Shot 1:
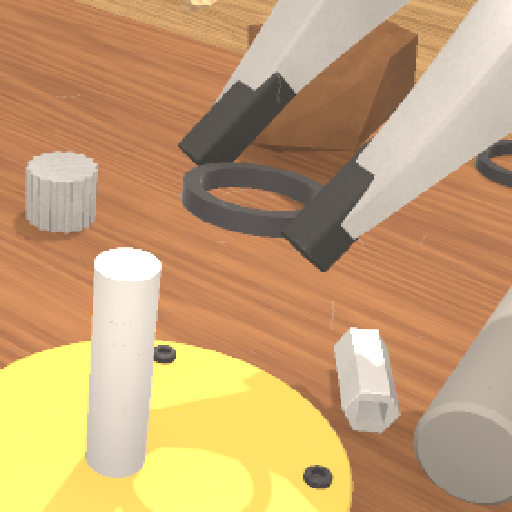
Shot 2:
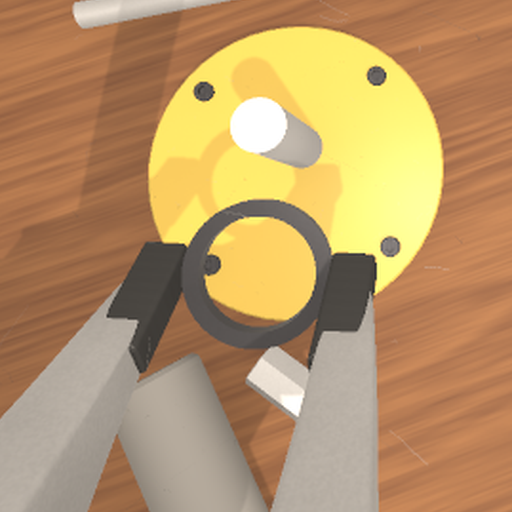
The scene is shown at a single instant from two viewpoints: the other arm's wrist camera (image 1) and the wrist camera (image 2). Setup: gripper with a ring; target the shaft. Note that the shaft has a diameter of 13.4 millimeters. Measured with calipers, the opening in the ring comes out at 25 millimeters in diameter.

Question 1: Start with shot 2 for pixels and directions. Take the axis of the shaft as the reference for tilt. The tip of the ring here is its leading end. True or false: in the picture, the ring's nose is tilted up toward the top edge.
True
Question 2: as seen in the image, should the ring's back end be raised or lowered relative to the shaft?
it should be raised.
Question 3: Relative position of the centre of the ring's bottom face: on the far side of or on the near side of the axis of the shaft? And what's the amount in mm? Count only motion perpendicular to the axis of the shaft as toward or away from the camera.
7.0 mm to the near side
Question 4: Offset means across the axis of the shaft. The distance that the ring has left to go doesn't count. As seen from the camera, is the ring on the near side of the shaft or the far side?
near
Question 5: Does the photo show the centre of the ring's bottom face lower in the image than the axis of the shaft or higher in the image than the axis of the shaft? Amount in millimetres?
32.8 mm lower
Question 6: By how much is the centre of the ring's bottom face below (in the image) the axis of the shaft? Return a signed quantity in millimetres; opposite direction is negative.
+32.8
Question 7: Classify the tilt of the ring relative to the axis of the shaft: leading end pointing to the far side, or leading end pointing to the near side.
Far side
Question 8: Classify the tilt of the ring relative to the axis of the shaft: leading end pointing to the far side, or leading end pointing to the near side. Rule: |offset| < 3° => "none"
Far side
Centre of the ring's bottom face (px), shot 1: (255,208)
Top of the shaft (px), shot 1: (127,264)
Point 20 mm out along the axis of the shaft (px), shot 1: (133,174)
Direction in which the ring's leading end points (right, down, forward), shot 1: [-0.09, 0.90, 0.44]
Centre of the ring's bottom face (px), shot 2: (261,270)
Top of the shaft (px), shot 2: (258,124)
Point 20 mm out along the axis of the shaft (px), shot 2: (232,111)
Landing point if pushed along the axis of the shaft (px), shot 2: (265,268)
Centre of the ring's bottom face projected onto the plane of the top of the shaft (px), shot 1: (253,222)
